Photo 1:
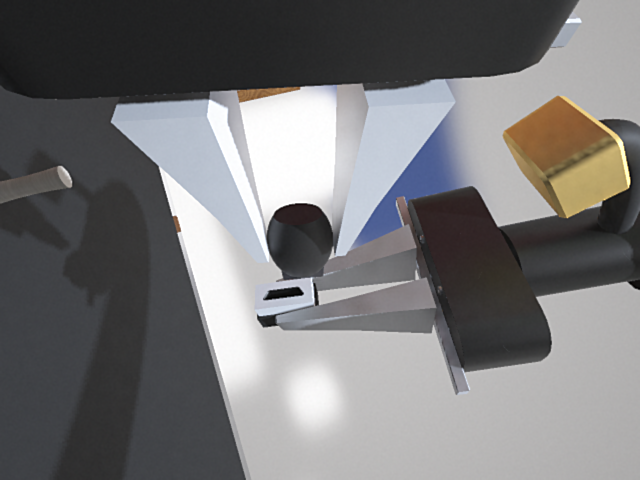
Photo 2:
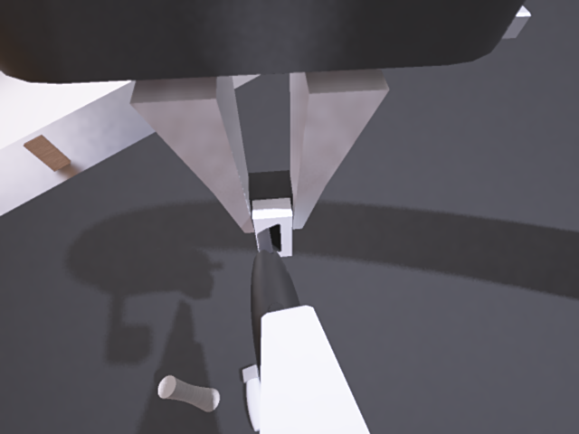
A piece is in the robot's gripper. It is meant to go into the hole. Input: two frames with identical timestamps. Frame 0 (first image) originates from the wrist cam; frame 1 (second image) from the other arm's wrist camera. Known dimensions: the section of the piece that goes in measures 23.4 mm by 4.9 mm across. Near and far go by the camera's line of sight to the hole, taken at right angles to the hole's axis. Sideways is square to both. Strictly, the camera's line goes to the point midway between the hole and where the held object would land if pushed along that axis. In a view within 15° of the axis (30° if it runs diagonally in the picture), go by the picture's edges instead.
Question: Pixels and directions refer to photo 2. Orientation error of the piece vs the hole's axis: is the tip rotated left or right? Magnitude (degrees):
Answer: Left, 5°
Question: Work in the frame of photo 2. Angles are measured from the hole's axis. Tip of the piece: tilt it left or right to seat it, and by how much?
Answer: Right by 5°
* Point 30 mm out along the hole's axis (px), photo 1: [271, 268]
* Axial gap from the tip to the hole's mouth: 11.8 mm
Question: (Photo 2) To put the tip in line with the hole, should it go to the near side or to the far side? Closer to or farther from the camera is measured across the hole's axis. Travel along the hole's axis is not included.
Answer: Far side
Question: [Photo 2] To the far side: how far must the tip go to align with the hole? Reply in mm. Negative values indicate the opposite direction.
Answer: 14.2
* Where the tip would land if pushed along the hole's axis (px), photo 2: [263, 222]
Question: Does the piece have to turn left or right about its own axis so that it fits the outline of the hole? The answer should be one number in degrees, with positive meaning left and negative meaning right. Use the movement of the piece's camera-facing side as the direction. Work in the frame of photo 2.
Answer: -1
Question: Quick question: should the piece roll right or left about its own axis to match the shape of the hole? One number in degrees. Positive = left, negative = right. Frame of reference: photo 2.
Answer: -1
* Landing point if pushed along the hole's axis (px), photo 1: [306, 284]
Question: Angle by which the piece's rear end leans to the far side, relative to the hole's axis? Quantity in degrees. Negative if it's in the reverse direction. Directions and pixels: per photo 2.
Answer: -7
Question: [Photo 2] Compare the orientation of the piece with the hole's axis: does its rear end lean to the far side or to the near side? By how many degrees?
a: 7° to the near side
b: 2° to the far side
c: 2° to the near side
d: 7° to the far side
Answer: a
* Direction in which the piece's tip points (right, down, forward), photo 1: [-0.01, 0.51, 0.86]
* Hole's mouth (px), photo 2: [274, 239]
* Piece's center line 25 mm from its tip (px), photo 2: [274, 302]
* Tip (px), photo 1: [303, 274]
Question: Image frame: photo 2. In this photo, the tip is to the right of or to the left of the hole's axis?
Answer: Left
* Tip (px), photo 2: [264, 246]
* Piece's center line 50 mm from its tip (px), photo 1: [299, 228]
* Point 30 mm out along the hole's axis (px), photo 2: [279, 301]
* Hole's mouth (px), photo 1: [283, 293]
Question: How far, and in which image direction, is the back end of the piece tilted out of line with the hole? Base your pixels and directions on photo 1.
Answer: 5° to the right
